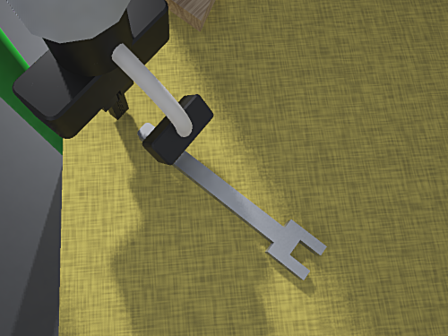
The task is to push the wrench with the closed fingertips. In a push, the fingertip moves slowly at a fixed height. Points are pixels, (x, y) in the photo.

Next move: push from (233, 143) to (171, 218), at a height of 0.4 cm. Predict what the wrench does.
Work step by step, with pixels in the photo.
In the photo, it goes mostly down.
The center of mass is at (231, 199).
The push's line passes left of the center of mass.
Pushing down, left of the center of mass, turns it counterclockwise.
Answer: It slides, and turns counterclockwise by about 35° (seen from above).
